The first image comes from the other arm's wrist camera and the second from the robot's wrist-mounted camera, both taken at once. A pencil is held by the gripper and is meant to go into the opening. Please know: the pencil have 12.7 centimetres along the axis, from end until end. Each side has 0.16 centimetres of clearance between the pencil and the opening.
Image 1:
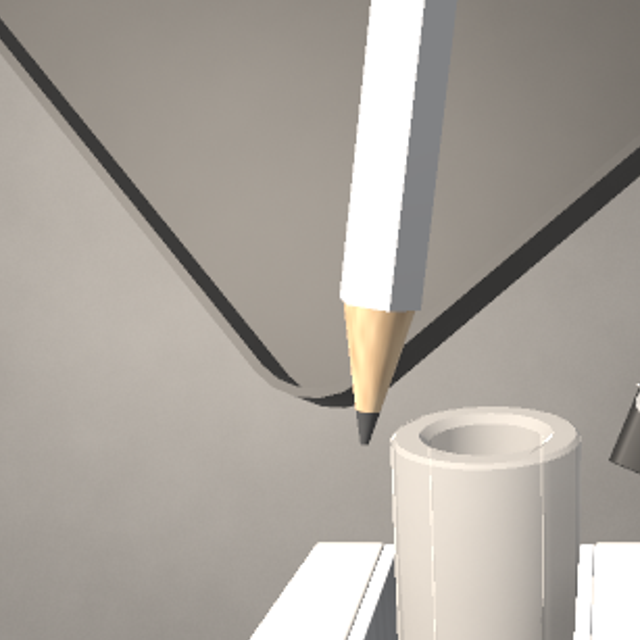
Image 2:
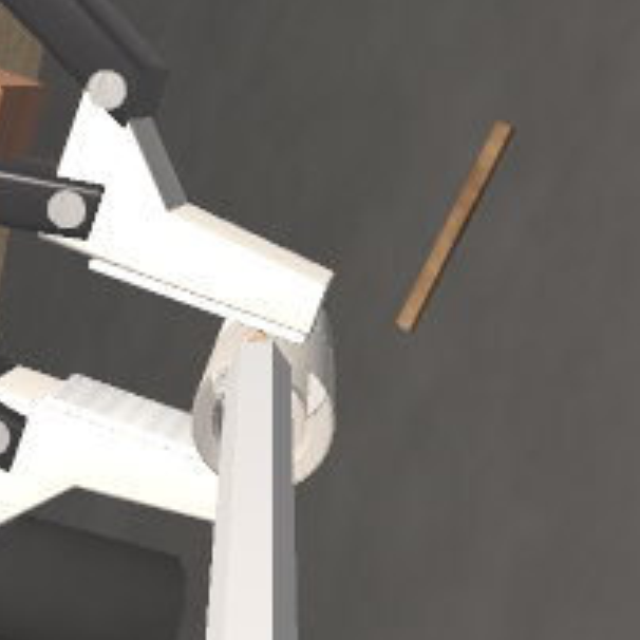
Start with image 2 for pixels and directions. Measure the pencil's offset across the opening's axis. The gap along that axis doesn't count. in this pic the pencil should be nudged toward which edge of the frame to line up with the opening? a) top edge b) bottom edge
b
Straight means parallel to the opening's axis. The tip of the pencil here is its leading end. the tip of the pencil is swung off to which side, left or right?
left
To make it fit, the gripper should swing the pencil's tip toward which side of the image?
Right
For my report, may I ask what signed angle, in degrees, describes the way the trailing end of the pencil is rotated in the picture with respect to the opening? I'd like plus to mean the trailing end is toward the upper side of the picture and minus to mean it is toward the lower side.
-9°
